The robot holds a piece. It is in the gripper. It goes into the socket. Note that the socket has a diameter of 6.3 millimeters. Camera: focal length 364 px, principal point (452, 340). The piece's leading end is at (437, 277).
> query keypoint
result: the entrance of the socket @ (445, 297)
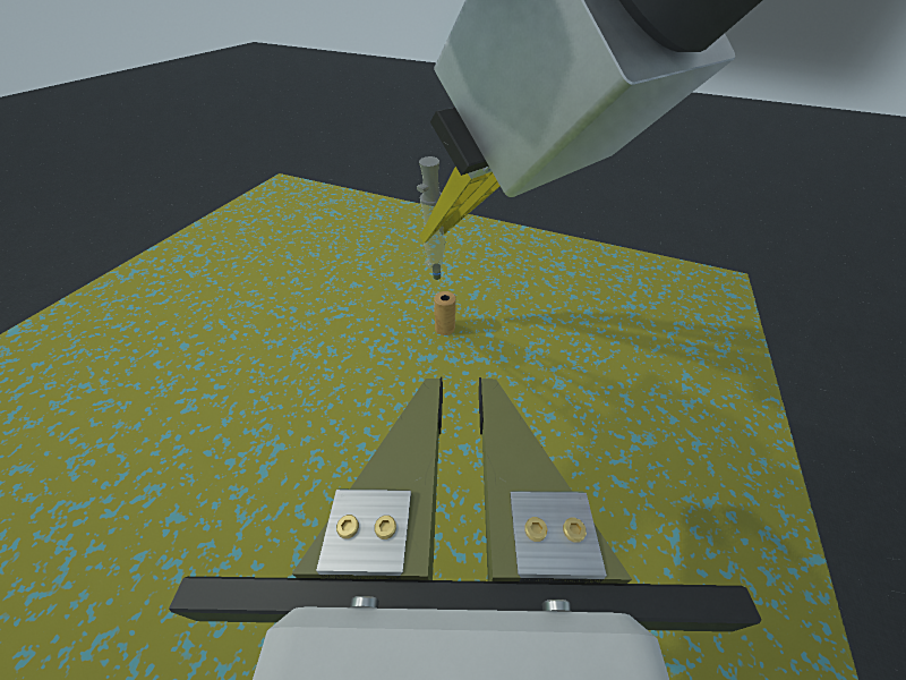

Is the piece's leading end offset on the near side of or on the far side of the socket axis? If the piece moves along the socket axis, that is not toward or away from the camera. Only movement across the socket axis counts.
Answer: far side
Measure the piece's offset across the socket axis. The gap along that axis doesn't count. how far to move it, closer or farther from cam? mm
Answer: closer, 4 mm
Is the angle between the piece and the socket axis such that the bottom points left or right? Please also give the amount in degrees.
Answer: right, 2 degrees
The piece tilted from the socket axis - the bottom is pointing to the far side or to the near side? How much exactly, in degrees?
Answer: far side, 5 degrees
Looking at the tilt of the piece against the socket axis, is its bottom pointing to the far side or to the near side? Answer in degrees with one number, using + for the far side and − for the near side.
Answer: 5
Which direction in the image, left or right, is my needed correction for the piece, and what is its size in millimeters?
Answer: Right, 6 mm
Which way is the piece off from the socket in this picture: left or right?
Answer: left
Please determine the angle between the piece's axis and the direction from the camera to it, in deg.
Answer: 48 degrees
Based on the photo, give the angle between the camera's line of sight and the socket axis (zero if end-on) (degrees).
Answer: 49 degrees
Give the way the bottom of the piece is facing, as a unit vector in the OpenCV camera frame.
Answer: [0.02, 0.62, 0.79]
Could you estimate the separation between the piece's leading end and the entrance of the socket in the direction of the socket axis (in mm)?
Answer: 15 mm
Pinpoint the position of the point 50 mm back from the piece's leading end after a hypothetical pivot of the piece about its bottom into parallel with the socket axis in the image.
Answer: (436, 210)
